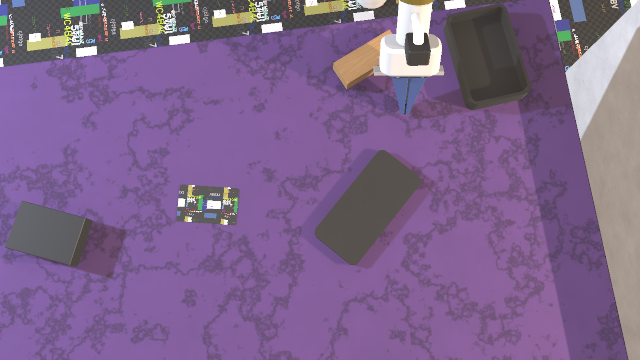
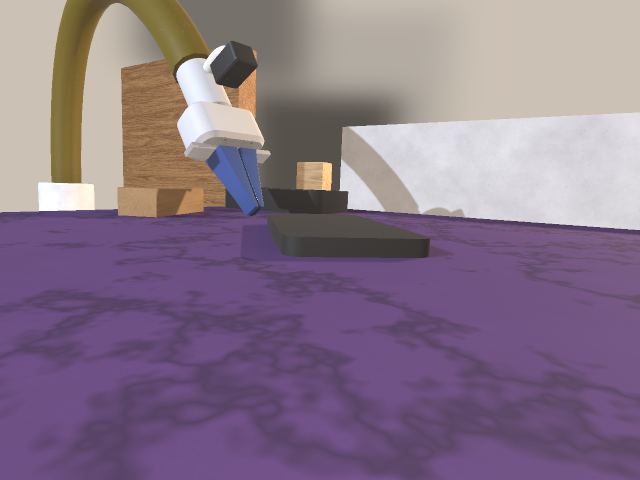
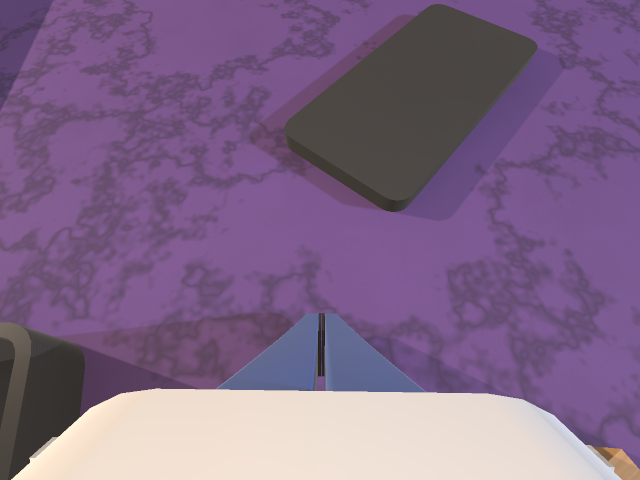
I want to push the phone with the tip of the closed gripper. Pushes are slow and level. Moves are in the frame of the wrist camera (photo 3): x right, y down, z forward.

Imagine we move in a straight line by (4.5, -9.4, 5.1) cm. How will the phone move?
It slides along with almost no turn.

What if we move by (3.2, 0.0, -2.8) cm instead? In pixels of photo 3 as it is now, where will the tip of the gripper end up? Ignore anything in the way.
(427, 359)

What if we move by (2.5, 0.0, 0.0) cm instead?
(386, 333)
